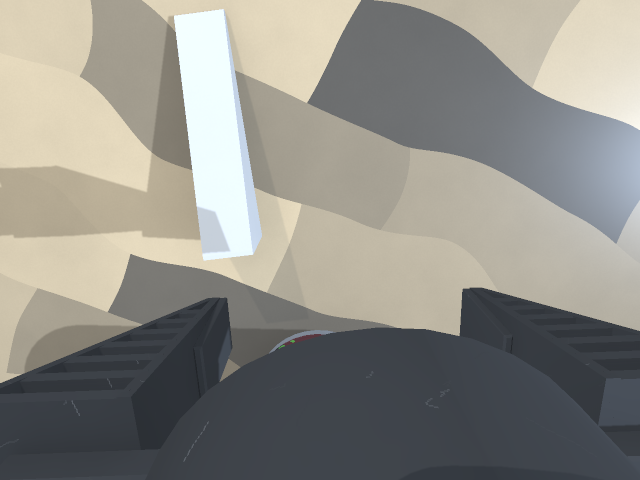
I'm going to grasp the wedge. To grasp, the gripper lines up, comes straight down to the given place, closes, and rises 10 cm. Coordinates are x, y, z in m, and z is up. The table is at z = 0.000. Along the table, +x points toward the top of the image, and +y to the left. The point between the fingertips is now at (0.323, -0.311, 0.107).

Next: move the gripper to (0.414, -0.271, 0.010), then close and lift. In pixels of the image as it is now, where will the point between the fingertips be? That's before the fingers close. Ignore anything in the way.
(249, 47)

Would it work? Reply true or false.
false
